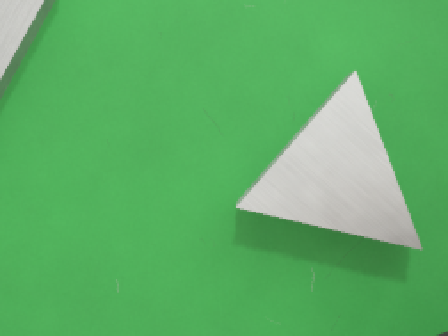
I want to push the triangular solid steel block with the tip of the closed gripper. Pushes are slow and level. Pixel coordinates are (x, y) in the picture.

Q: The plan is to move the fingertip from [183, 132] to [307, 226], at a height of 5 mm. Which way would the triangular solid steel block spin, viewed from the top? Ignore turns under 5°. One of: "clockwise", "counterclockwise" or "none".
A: counterclockwise
